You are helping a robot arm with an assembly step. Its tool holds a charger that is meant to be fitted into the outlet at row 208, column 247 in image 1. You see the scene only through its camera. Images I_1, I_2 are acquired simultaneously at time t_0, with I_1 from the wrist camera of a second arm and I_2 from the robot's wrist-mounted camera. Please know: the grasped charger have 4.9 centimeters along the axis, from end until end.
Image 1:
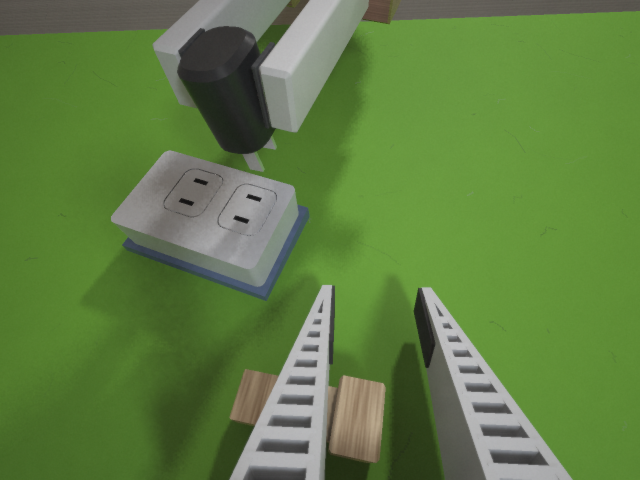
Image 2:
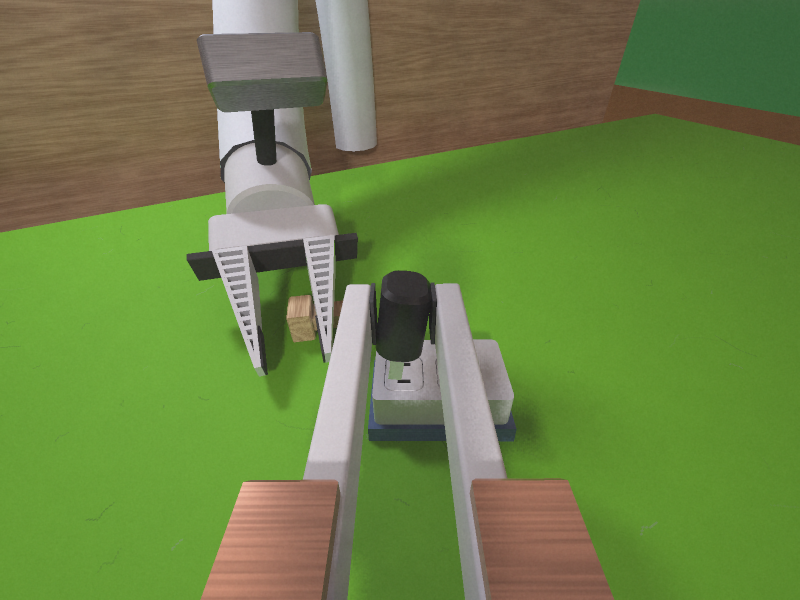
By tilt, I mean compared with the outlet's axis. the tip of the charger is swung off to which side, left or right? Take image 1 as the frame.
right

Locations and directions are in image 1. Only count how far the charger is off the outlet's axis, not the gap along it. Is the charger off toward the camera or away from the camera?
away from the camera

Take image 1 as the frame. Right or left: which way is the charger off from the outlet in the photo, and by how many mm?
Right, 13.4 mm

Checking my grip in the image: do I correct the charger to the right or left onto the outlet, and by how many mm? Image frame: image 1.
Left, 13.4 mm
